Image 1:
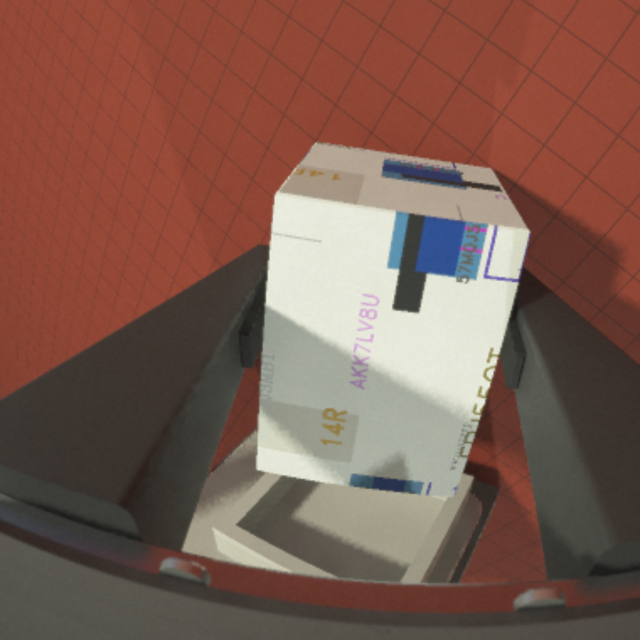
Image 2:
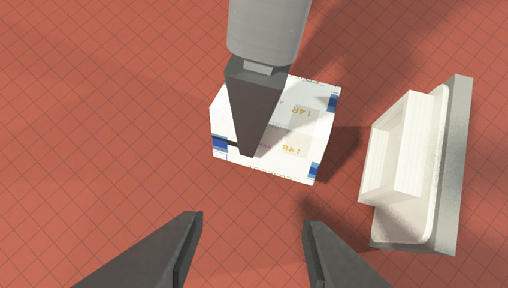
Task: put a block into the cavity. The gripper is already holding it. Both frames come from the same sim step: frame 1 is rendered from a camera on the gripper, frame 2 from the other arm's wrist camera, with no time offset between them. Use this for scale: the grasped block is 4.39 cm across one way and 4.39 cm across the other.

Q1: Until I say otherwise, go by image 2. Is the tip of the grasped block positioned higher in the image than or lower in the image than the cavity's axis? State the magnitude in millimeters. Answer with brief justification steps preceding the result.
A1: Tip at x=326, y=137, cavity at x=381, y=151
Gap along the axis ≈ 32.5 mm
Pushed straight in, it lands at x=379, y=151
Its miss has a component of 0.7 px toward the bottom of the picture
Scale that way ≈ 1.68 px/mm
Offset = 0.7 / 1.68 = 0.4 mm
So: Lower, 0.4 mm

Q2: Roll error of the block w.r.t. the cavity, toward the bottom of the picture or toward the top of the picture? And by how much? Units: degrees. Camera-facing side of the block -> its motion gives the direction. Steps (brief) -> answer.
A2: Across its tip, its midline runs from x=319, y=165 to x=332, y=113
Matched to the cavity, that would run from x=317, y=171 to x=335, y=105
So it's rolled about 23° toward the top of the picture
So: Up, 23°

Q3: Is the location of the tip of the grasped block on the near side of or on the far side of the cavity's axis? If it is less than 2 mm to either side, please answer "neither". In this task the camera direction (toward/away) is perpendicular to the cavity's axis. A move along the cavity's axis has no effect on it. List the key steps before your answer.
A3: Image 2: tip at x=326, y=137, cavity at x=381, y=151
Image 1: tip at x=362, y=426, cavity at x=350, y=507
Let g be the gap along the axis, d the offset away from image 2's camera, and s the offset downward in image 2
s ≈ 0.4 mm
In image 2 it looks 31.9 mm out along the axis: 0.95 g + 0.3 d = 31.9
In image 1 it looks 1.8 mm across the axis (right is positive): 0.72 d - 0.7 s = 1.8
Solving: g = 32.7 mm, d = 2.9 mm
So: Far side

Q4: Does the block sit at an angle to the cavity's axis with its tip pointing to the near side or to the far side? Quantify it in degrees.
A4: Near side, 6°
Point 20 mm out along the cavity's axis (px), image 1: x=352, y=464
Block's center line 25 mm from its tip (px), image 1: x=375, y=347
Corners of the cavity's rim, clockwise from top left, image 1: x=321, y=431, x=455, y=482, x=390, y=599, x=235, y=524
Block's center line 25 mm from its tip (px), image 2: x=286, y=126
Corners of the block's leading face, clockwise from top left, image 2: x=341, y=87, x=328, y=140, x=312, y=186, x=325, y=135
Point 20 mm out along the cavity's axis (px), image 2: x=347, y=142
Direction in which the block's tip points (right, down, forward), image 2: [0.95, 0.27, -0.17]
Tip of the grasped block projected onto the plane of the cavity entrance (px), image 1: x=357, y=501

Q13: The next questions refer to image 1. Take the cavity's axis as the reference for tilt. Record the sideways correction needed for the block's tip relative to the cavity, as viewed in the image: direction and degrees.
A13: Right, 5°

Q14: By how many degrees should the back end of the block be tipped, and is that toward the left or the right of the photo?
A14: 5°, toward the left.
